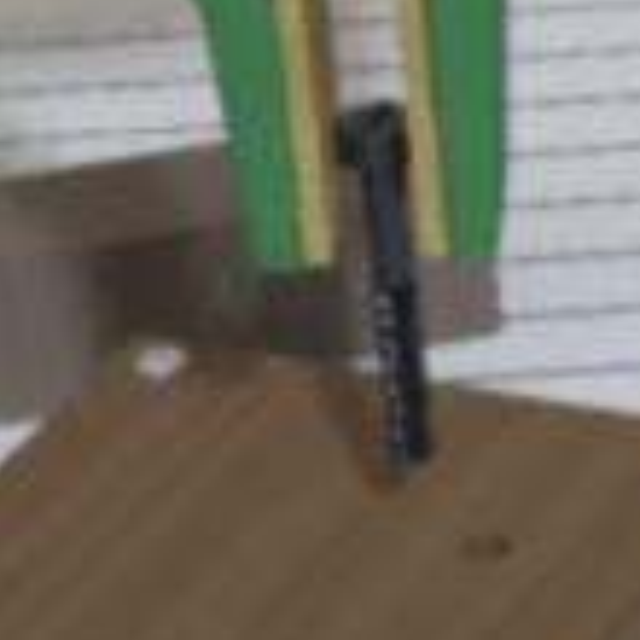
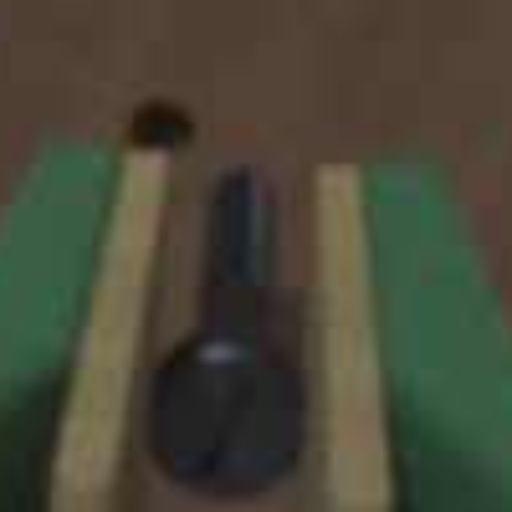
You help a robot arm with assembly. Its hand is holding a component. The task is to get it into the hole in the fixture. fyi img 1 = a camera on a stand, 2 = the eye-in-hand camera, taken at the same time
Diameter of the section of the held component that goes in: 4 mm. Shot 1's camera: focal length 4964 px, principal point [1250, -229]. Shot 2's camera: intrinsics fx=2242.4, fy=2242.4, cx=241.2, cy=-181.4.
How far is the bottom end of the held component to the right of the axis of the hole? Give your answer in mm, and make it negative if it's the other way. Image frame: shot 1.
-5.3
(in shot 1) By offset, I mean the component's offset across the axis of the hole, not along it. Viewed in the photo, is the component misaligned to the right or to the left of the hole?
Left
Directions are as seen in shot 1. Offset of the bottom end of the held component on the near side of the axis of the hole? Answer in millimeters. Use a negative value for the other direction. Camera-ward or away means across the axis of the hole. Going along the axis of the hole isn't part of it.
-1.4
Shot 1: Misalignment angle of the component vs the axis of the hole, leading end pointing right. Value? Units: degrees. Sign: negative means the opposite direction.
0.0
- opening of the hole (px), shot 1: [485, 547]
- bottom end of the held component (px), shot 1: [412, 454]
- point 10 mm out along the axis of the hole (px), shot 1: [475, 445]
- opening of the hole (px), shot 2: [161, 132]
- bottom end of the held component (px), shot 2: [241, 197]
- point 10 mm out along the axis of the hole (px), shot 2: [151, 183]
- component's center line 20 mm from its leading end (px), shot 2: [233, 327]
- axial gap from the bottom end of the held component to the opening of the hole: 9.1 mm
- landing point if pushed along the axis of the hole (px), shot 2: [244, 150]
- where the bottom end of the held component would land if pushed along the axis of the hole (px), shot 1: [422, 546]
